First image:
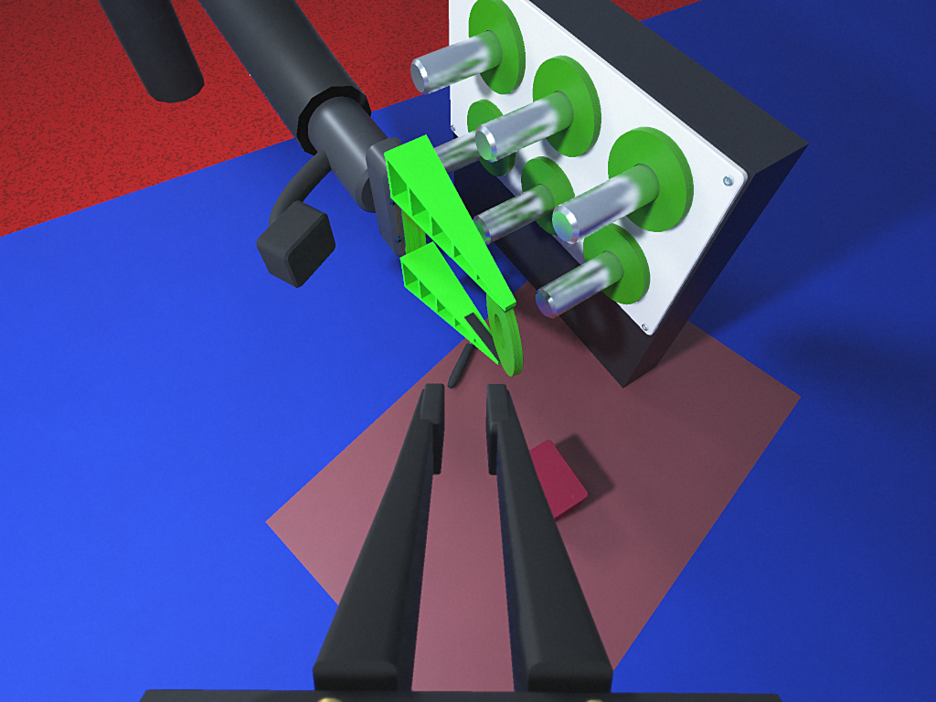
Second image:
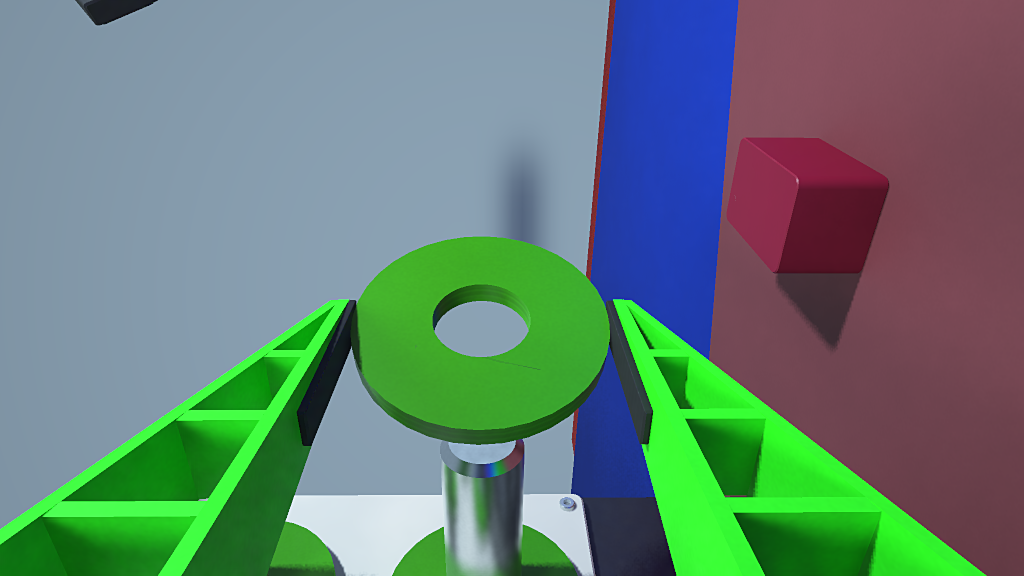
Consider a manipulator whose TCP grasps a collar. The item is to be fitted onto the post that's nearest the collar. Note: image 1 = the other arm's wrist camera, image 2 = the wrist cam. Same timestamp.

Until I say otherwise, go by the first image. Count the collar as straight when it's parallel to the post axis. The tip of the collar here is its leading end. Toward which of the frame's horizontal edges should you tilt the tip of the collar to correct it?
Toward the top edge

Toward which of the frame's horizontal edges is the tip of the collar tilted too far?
Toward the bottom edge

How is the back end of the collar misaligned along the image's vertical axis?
Tilted up

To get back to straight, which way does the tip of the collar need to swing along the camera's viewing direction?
Away from the camera

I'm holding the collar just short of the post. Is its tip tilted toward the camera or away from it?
Toward the camera.

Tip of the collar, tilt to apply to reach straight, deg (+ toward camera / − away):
-9°

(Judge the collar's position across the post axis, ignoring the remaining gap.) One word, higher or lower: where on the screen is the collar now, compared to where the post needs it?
lower

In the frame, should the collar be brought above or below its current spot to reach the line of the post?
Above

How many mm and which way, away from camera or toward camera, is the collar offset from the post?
1 mm toward the camera.
